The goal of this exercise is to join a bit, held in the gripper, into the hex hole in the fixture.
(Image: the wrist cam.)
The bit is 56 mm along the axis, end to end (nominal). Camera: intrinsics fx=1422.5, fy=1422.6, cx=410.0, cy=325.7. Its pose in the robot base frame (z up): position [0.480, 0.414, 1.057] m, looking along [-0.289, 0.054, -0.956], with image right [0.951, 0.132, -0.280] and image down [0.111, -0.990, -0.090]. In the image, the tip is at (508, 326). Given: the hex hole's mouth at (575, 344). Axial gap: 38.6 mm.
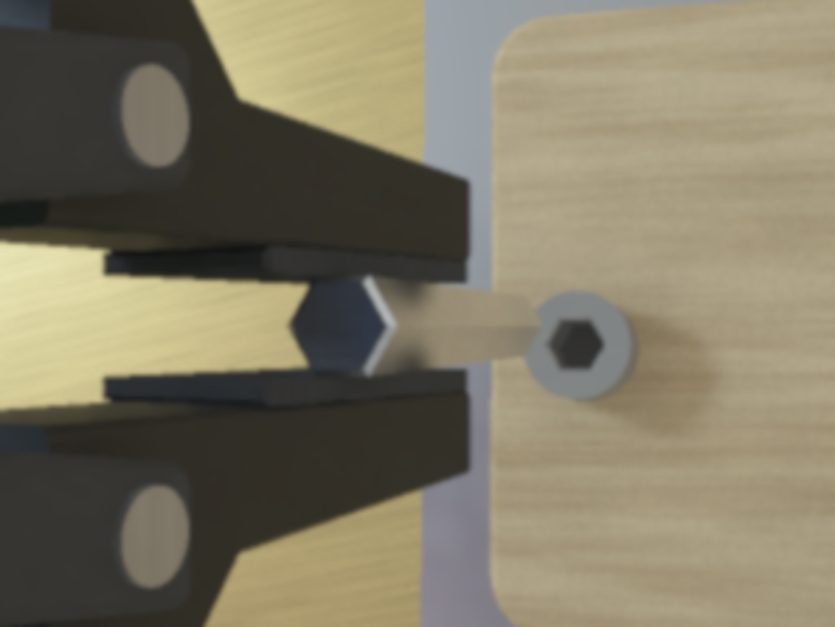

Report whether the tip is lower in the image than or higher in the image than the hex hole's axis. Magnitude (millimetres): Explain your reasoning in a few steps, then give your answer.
Tip at (508, 326), hex hole at (575, 344)
Gap along the axis ≈ 38.6 mm
Pushed straight in, it lands at (576, 354)
Its miss has a component of 9.8 px toward the bottom of the picture
Scale that way ≈ 8.2 px/mm
Offset = 9.8 / 8.2 = 1.2 mm
=> Lower, 1.2 mm

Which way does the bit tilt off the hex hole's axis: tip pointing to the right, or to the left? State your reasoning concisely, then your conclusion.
Tip at (508, 326)
50 mm back along its center line: (366, 326)
If it were straight, that would be at (336, 253)
The difference has a component of 29.4 px to the right
At about 15.36 px/mm, that's 29.4 / 15.36 = 1.9 mm
Its tail end leans asin(1.9 / 50) = 2° that way, so its tip points to the left
=> Left

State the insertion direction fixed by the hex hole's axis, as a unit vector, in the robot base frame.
[0.00, 0.00, -1.00]

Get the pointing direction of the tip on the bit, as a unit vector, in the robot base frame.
[-0.05, 0.08, -1.00]

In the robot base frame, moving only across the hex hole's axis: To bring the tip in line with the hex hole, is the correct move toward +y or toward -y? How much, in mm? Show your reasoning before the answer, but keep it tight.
Move to the right ≈ -0.1 mm, along [0.99, 0.14, 0.00]
Move toward the bottom of the picture ≈ -1.2 mm, along [0.14, -0.99, 0.00]
y: -0.1 × 0.14 + -1.2 × -0.99 = 1.2 mm
=> +y, 1.2 mm

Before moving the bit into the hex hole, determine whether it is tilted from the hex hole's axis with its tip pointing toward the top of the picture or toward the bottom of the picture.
Up

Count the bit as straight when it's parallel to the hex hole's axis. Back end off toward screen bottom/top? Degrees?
Toward screen bottom, 5°

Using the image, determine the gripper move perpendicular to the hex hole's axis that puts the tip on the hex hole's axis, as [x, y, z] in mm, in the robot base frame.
[-0.2, 1.2, 0.0]
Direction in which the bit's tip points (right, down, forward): [0.24, 0.00, 0.97]
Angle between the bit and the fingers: 16°
